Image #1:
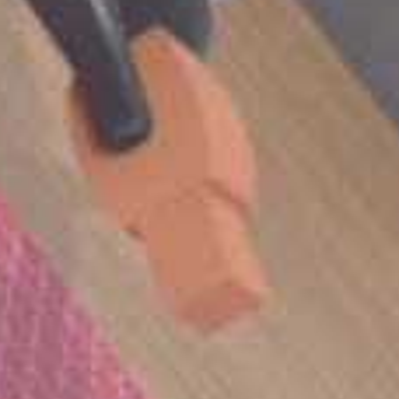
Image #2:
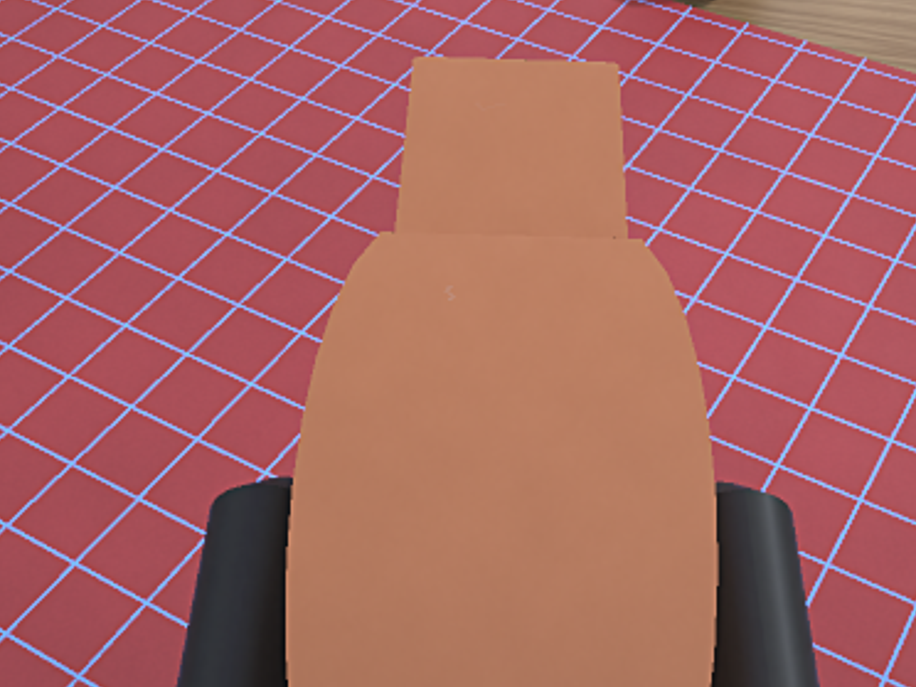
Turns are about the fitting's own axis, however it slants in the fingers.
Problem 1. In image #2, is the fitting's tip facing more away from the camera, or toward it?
away
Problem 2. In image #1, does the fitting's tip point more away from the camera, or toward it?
toward
